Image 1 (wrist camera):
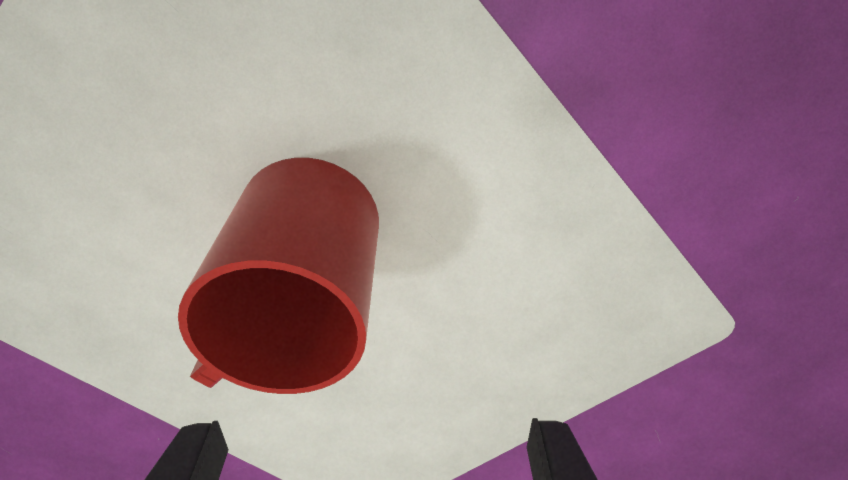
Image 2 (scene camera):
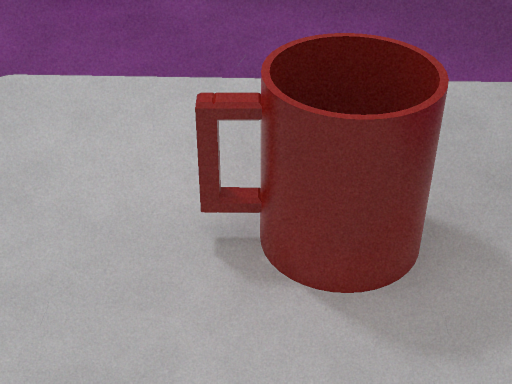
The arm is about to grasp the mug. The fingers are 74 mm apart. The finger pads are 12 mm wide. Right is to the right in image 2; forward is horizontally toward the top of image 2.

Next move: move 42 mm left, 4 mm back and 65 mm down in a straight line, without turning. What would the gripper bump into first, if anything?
Nothing
